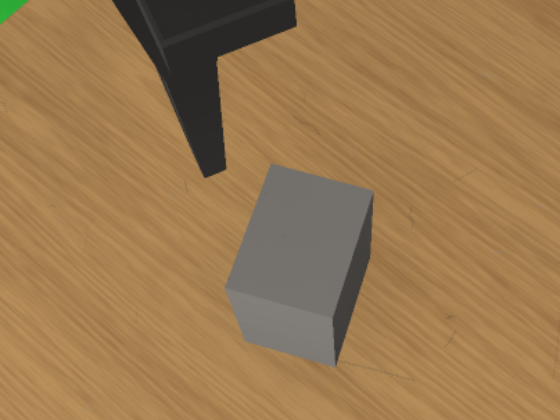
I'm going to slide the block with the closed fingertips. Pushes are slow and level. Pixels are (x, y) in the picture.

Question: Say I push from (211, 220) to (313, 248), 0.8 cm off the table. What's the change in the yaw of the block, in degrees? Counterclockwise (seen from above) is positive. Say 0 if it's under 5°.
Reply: -41
